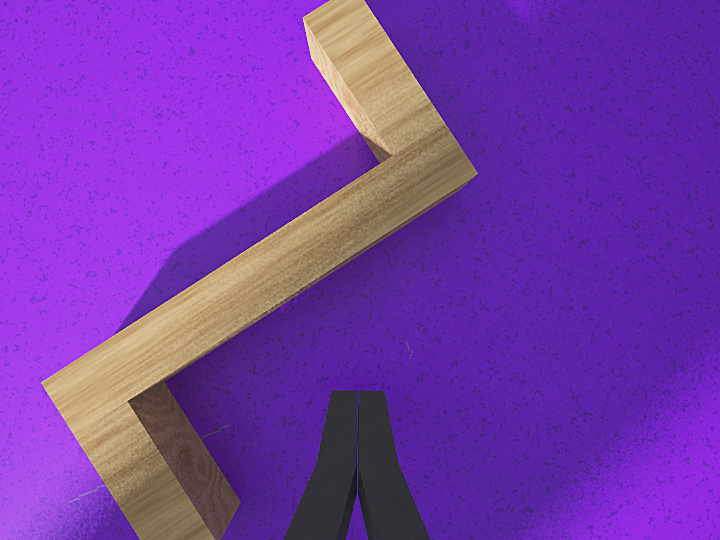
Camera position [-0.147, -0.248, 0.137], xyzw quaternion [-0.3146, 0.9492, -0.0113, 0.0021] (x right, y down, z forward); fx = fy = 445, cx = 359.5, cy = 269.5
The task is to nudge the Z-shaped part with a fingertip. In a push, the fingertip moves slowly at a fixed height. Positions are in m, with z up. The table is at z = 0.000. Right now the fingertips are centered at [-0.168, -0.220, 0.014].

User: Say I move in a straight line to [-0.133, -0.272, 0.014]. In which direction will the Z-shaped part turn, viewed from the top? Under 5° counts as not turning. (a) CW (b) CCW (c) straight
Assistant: b
